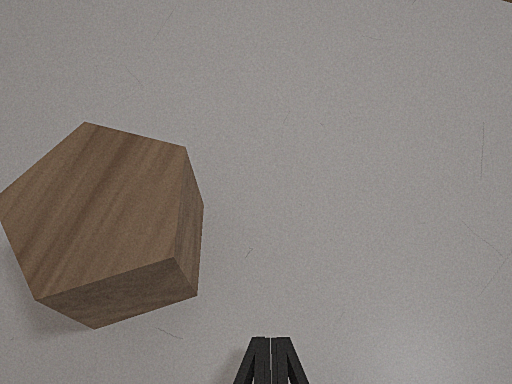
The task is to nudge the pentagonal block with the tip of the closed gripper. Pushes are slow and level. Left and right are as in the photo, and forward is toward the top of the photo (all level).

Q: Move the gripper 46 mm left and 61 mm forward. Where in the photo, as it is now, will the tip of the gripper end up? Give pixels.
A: (155, 190)

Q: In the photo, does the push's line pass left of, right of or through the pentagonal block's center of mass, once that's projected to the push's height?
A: Right of it

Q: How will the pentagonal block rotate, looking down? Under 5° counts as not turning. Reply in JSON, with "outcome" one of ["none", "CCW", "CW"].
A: {"outcome": "CCW"}
